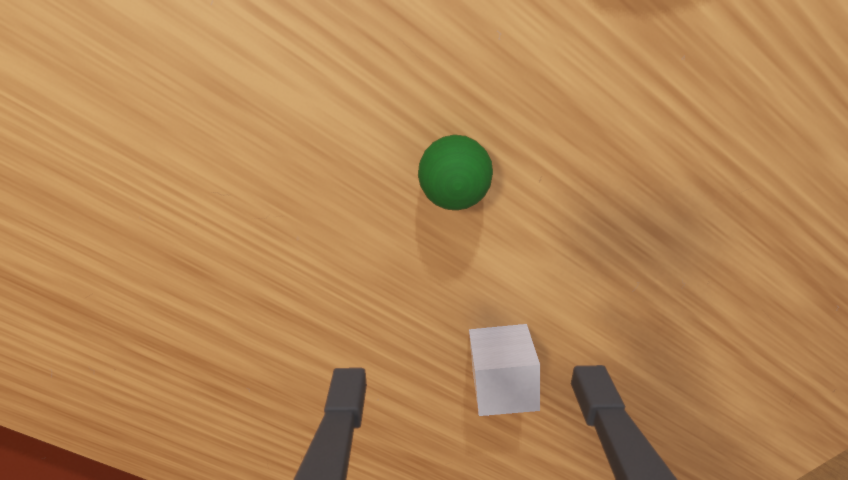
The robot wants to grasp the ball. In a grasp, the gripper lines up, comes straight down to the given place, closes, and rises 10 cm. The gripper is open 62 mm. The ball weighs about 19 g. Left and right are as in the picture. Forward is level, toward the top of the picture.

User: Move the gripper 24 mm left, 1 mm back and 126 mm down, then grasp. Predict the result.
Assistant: A finger hits the ball on the way in.

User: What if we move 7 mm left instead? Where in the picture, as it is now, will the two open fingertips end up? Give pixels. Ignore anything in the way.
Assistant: (344, 377) and (549, 374)

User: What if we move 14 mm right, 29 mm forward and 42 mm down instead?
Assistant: (413, 229) and (588, 228)

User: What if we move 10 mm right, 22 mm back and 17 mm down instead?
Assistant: (401, 388) and (575, 387)

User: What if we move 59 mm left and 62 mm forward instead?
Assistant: (104, 182) and (364, 179)

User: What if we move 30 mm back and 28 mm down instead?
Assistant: (378, 381) and (538, 380)

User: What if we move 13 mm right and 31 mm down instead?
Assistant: (410, 314) and (581, 312)

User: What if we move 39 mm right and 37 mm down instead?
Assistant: (480, 305) and (645, 303)

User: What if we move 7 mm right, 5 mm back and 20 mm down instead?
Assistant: (393, 344) and (573, 343)
